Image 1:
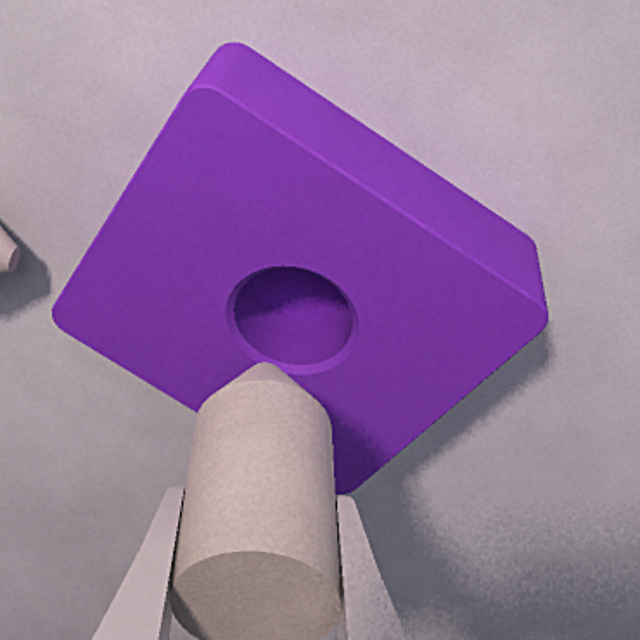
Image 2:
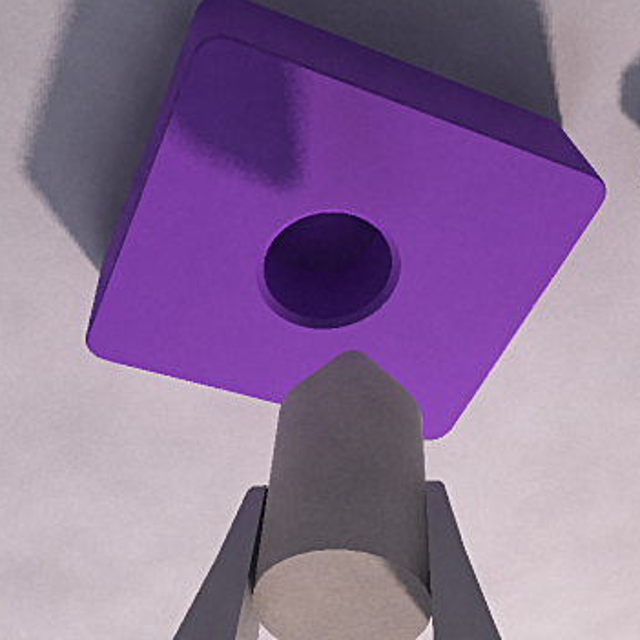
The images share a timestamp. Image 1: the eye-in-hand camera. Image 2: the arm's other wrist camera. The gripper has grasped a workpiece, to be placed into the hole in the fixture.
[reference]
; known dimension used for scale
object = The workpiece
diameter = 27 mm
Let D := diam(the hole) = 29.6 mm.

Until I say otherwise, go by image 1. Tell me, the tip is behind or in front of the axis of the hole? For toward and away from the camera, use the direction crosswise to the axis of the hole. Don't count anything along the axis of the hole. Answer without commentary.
In front
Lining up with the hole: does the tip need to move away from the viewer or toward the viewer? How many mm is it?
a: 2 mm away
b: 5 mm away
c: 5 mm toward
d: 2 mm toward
b
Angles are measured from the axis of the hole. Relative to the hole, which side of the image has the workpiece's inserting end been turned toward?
Left
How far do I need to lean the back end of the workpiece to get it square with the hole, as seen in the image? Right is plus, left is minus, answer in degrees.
-8.9°
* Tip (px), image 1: (265, 375)
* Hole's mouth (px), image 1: (291, 322)
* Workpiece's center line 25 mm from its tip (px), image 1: (261, 466)
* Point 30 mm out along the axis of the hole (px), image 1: (268, 408)
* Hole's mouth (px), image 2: (328, 271)
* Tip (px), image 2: (352, 364)
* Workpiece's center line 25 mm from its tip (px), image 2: (348, 460)
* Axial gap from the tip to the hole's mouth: 26 mm
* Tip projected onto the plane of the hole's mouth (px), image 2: (338, 289)
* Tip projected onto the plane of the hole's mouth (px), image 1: (285, 304)
